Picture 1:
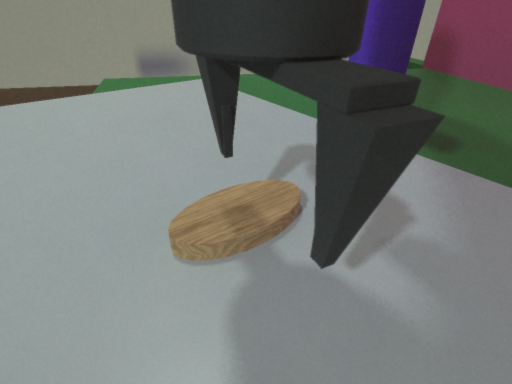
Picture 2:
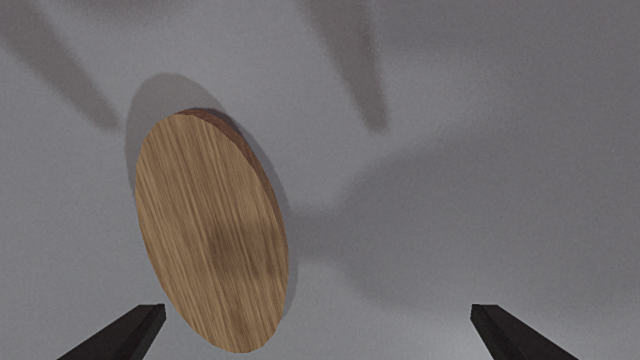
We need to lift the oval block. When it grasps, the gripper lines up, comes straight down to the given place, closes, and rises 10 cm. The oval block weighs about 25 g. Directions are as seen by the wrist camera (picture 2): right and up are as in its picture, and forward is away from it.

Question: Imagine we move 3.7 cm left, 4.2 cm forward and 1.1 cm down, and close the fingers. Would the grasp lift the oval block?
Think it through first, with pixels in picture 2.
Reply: Open fingertips: [109, 305] and [330, 305]
Their height above the table: 0.7 cm
Way in: clear.
The fingers overlap it by 0.5 cm from their tips.
Width at the pads: 3.8 cm
Once gripped, the pads press on it about 20° from head-on.
Weight: about 25 g
Center of mass: [217, 237], 2.8 cm horizontally from the middle of where it's gripped
The pads can hold that.
Answer: Yes.

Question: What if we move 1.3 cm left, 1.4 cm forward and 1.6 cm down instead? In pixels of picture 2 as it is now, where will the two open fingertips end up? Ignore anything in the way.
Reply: [141, 348] and [411, 348]

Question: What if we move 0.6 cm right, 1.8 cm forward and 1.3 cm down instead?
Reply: [204, 334] and [466, 334]
